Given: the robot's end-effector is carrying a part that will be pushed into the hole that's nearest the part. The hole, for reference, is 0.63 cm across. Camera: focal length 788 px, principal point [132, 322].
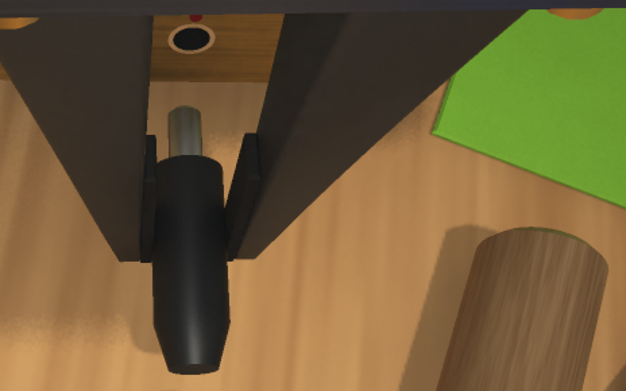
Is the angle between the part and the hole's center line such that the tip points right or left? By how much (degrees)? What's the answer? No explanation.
0°

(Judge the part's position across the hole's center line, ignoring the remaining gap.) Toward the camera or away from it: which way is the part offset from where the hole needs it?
Away

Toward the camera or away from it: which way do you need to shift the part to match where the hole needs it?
Toward

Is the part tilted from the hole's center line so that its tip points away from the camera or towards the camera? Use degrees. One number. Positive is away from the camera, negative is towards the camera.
-1

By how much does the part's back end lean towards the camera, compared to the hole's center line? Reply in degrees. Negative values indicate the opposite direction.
-1

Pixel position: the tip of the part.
[184, 111]

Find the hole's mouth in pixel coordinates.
[191, 39]

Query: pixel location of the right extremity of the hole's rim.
[210, 37]

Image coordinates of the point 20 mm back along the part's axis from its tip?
[188, 223]

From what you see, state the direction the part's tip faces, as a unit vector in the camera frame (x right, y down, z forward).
[-0.01, -0.96, 0.27]

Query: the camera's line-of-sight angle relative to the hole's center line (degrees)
54

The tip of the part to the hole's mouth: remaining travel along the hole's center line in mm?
13 mm

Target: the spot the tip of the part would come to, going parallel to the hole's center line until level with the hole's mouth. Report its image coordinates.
[181, 43]
